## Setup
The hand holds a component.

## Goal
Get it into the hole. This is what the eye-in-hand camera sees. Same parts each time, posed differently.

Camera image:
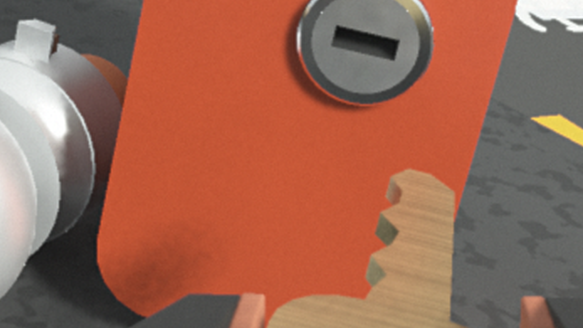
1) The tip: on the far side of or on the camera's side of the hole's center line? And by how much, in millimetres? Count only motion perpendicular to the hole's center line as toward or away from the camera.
far side, 5.8 mm

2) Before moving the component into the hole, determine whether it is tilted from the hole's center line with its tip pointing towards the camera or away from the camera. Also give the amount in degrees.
away, 1 deg

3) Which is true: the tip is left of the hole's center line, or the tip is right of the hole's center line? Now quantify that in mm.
right, 6.5 mm

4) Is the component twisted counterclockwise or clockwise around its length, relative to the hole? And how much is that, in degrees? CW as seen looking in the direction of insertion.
0 deg
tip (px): x=416, y=181
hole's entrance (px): x=365, y=43
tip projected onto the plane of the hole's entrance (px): x=414, y=85

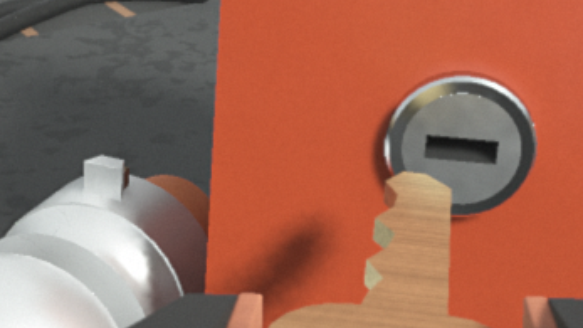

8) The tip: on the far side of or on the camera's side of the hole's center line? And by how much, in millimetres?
camera's side, 1.1 mm

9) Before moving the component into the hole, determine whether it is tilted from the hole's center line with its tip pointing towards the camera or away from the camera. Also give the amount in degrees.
away, 1 deg

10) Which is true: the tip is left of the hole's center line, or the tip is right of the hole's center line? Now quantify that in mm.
left, 5.6 mm

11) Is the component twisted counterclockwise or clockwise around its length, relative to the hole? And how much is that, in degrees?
0 deg
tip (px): x=413, y=183
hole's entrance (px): x=461, y=149
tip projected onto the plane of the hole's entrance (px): x=413, y=143

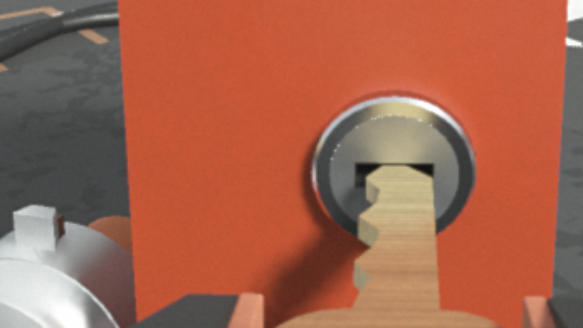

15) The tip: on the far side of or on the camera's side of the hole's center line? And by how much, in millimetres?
0.0 mm

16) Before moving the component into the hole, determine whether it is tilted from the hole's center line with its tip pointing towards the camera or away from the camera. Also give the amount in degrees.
0 deg

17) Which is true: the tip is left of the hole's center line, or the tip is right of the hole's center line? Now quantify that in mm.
0.0 mm

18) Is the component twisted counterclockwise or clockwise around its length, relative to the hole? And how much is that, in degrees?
0 deg
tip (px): x=394, y=176
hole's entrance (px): x=394, y=175
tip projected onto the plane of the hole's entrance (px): x=394, y=175

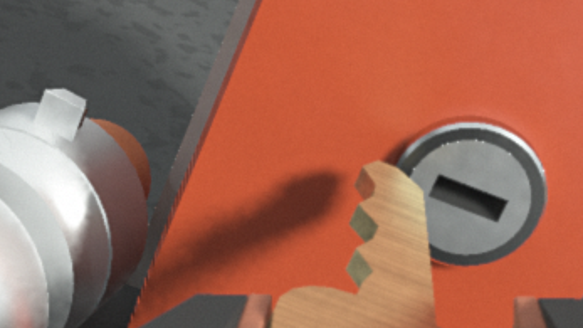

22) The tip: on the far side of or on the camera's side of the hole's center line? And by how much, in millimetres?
camera's side, 5.1 mm

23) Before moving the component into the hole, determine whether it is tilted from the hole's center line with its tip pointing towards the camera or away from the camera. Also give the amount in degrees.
0 deg

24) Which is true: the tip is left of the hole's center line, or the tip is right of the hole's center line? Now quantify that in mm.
left, 9.1 mm

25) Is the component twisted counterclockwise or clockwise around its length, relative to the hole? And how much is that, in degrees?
clockwise, 1 deg
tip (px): x=383, y=173
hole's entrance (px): x=468, y=198
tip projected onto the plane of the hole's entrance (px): x=383, y=162

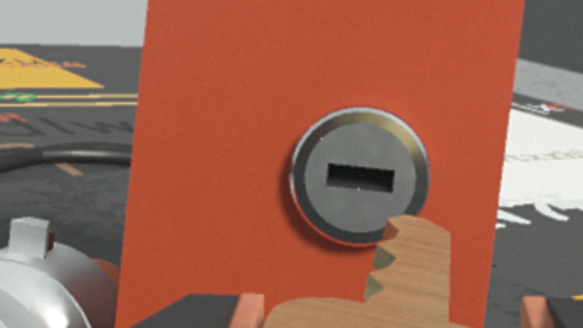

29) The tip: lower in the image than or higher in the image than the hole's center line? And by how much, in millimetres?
lower, 0.8 mm

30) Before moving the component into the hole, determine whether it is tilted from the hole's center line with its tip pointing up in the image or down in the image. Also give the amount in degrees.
up, 2 deg

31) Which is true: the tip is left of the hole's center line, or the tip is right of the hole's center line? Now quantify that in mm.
right, 6.2 mm

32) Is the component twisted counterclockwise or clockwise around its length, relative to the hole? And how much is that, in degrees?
clockwise, 5 deg
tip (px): x=412, y=227
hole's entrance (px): x=360, y=178
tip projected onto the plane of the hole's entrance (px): x=409, y=184

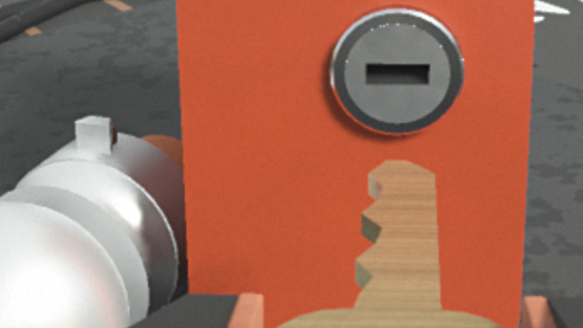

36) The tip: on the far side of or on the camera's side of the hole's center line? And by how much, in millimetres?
camera's side, 0.2 mm

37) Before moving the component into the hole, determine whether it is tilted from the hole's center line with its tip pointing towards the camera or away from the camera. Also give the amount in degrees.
towards, 1 deg

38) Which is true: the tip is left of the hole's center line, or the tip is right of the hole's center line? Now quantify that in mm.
right, 0.1 mm

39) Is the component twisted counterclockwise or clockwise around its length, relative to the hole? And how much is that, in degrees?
0 deg
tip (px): x=397, y=171
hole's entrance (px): x=397, y=74
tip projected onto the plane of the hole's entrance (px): x=397, y=72

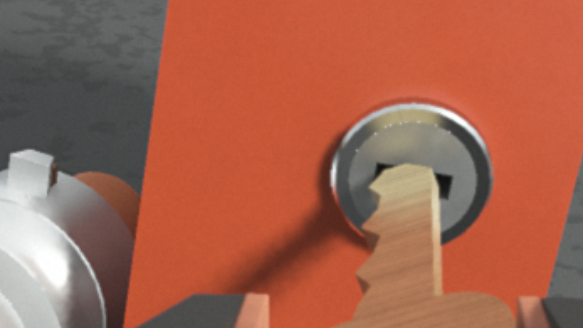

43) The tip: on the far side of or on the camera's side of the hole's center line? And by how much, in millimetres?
camera's side, 1.3 mm

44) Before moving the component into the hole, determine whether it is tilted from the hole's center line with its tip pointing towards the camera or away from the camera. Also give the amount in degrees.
0 deg

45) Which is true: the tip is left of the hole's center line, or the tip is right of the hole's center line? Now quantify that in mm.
left, 1.4 mm

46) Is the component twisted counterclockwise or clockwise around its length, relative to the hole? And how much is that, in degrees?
counterclockwise, 30 deg
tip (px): x=399, y=176
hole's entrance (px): x=412, y=181
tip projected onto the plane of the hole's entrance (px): x=399, y=170

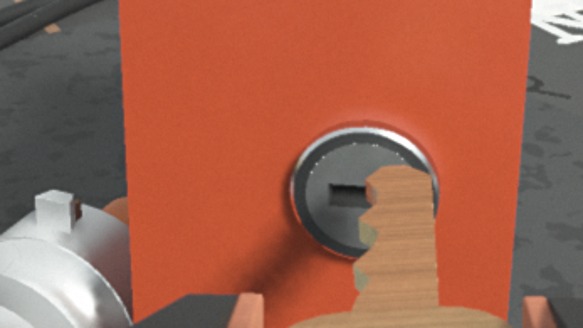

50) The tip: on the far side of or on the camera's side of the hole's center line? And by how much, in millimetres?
camera's side, 8.9 mm

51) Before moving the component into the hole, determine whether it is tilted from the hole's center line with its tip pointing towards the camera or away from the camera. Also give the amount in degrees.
away, 4 deg

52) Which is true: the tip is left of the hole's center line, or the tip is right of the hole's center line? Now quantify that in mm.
right, 2.9 mm

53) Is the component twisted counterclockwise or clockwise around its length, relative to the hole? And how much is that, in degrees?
counterclockwise, 6 deg
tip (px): x=394, y=176
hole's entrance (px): x=364, y=196
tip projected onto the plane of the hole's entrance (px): x=401, y=134
